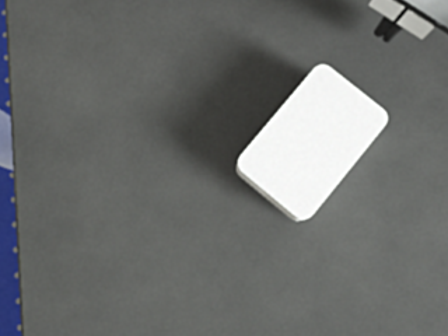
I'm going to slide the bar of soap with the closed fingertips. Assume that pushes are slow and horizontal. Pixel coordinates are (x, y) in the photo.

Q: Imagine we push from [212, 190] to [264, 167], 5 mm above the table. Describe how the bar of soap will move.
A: It slides along with almost no turn.
